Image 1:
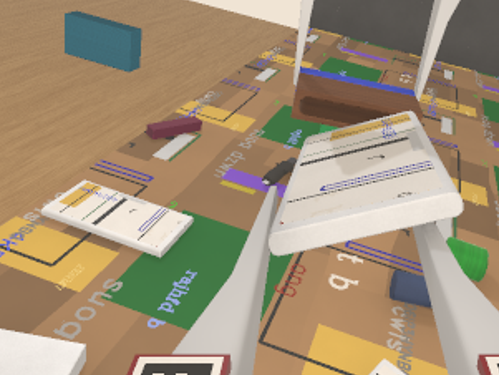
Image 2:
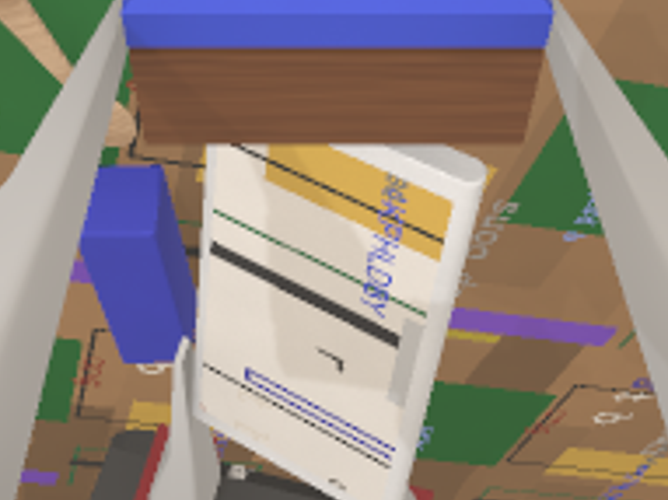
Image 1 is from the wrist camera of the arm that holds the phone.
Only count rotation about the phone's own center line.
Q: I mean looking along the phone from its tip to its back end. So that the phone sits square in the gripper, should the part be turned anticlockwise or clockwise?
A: Anticlockwise
